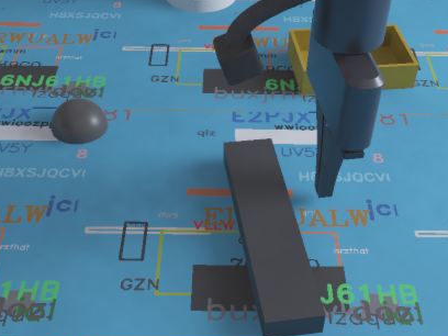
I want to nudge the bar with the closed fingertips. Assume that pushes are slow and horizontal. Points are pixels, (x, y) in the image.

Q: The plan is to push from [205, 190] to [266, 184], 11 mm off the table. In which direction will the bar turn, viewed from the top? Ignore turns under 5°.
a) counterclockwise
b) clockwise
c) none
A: b
